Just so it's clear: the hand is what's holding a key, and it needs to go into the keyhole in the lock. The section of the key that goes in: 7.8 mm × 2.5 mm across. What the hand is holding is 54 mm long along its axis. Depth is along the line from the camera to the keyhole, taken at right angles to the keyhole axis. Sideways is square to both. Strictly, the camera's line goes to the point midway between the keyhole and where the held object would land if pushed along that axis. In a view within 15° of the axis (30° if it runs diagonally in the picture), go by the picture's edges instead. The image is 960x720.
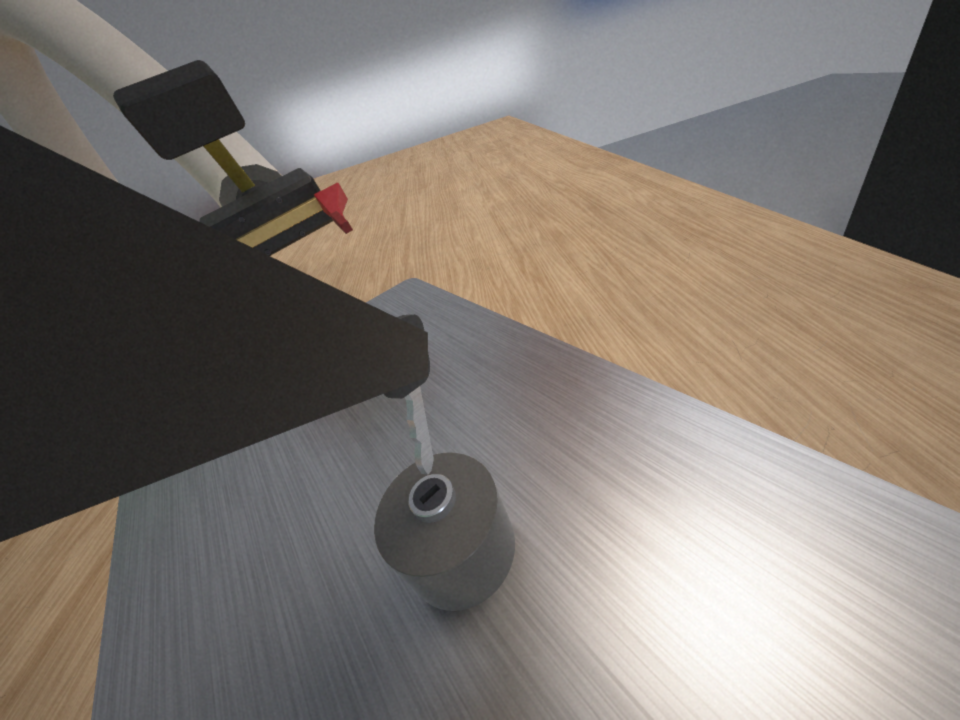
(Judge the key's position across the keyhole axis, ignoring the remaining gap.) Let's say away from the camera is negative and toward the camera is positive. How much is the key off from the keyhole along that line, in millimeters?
+4.6 mm

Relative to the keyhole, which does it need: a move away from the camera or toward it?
away

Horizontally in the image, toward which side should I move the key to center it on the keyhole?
The left.

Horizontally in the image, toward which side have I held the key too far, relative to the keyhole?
The right.

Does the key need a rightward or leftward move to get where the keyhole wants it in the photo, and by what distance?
Leftward, 3.0 mm

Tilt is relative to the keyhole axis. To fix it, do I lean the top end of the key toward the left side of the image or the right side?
Left side

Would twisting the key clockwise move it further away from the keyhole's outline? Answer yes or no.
No

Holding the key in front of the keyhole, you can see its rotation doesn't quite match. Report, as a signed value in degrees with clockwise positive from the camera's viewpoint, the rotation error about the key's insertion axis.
-31 degrees

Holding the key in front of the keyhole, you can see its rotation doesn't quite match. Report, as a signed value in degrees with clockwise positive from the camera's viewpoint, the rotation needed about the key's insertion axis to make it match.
+31 degrees

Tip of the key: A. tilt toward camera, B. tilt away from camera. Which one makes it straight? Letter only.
B

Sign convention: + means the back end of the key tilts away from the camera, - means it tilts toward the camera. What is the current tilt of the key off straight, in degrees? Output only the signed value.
+16

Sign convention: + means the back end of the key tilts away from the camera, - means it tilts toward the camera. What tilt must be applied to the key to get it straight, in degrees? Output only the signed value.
-16
